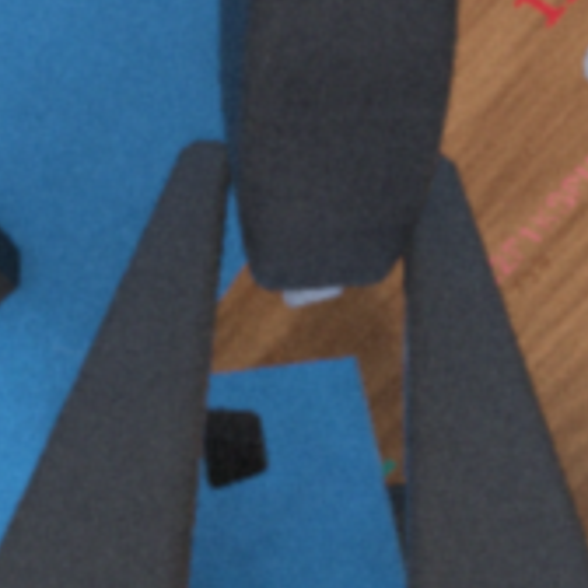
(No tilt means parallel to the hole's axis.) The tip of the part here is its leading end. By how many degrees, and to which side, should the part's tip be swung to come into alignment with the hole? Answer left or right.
2 degrees, right
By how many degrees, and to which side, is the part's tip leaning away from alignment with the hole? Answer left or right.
2 degrees, left
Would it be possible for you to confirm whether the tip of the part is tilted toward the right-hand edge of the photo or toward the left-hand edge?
It is tilted toward the left-hand edge.
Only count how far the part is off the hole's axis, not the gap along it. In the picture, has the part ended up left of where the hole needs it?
No
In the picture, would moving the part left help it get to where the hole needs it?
Yes
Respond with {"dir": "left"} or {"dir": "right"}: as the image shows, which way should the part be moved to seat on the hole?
{"dir": "left"}
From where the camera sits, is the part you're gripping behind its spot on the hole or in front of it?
Behind
